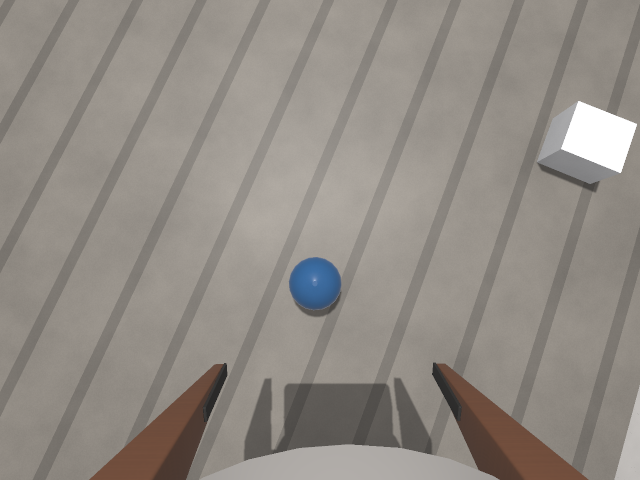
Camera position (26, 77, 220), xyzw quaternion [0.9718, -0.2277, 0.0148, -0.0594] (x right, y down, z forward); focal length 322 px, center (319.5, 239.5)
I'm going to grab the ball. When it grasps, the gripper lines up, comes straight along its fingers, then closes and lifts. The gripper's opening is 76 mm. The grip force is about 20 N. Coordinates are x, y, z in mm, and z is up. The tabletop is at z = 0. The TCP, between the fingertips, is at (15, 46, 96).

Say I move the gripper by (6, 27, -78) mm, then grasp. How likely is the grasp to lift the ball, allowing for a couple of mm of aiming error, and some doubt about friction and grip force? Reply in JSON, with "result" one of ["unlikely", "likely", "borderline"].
{"result": "likely"}

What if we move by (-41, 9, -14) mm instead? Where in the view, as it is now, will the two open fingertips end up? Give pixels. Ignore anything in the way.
(136, 386) and (322, 385)

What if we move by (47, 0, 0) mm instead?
(340, 311) and (540, 311)

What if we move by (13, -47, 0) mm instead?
(314, 473) and (527, 472)

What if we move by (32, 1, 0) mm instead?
(304, 326) and (506, 326)

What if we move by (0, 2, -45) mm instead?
(250, 340) and (399, 339)

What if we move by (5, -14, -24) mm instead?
(267, 378) and (439, 377)

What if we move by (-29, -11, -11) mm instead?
(180, 421) and (372, 420)
